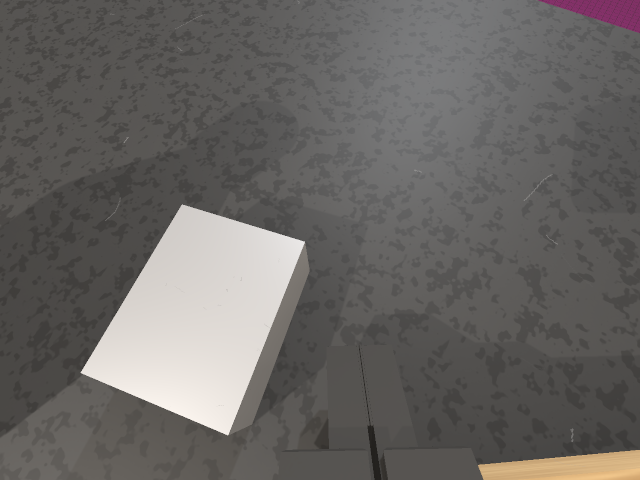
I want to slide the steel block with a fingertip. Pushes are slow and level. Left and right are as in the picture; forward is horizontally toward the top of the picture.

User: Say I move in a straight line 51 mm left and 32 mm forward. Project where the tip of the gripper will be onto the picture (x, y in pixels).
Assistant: [219, 272]

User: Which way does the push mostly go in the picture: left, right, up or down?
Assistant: left

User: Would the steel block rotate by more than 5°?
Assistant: Yes.
